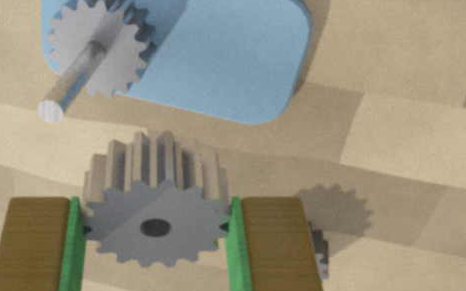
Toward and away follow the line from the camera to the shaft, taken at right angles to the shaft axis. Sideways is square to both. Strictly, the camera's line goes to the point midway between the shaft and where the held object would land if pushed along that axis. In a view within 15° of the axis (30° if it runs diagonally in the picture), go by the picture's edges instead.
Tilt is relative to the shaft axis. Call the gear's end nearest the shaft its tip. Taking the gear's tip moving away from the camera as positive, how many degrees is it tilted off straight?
-3.9°
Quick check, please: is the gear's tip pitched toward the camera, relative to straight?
Yes
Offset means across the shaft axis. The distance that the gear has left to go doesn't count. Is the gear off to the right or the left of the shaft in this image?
The right
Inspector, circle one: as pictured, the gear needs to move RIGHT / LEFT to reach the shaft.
Left
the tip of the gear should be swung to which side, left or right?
right
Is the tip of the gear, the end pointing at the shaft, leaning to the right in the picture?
No
